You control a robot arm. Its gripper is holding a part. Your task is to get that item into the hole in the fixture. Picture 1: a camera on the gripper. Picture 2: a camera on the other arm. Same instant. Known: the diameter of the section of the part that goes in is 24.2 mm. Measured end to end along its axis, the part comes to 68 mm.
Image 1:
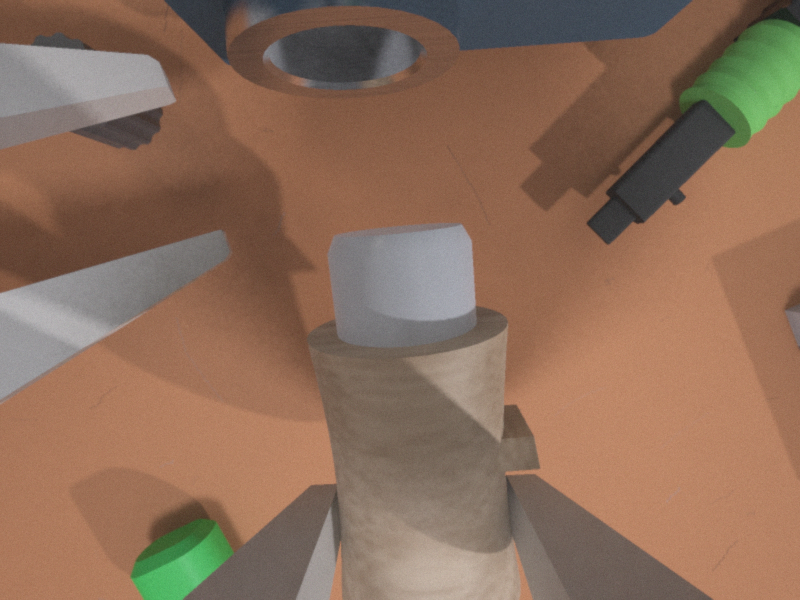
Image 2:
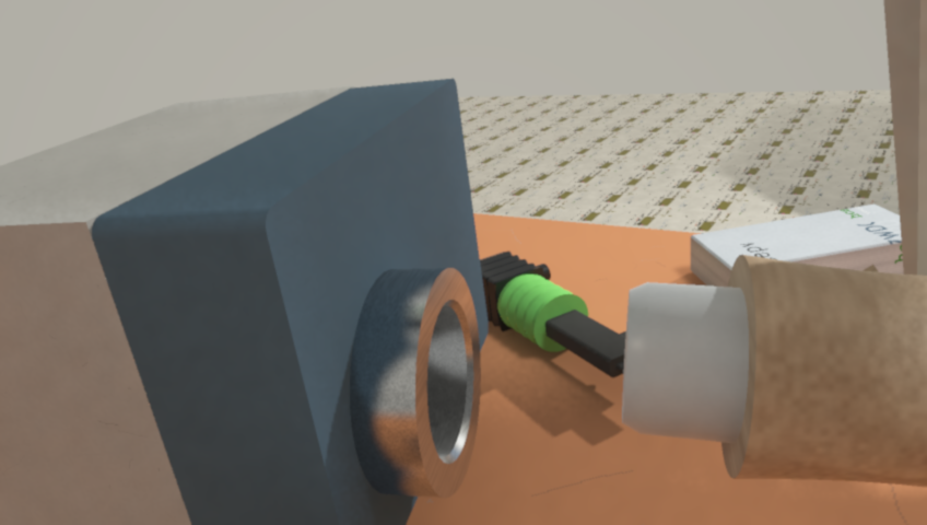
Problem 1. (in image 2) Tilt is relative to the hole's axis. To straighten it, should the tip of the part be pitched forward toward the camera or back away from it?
The tip should be pitched back away from the camera.

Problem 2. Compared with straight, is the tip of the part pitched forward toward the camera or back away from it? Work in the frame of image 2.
The tip is pitched forward toward the camera.

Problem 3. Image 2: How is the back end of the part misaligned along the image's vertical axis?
Tilted down

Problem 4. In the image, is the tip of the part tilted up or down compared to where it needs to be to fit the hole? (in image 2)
up

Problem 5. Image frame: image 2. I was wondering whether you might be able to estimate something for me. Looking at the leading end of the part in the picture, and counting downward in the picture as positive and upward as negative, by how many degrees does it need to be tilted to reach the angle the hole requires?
+4.0°

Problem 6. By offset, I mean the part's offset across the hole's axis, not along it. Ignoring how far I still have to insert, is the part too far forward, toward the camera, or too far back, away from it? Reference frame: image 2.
It's too far back.

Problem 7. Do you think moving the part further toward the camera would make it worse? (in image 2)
No

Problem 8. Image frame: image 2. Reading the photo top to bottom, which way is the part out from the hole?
Toward the top
